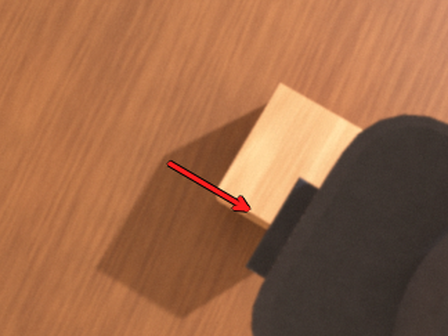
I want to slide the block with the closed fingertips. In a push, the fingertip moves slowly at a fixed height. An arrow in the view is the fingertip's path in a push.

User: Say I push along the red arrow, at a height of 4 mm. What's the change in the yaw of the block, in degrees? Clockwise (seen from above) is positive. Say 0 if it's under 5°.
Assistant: -42
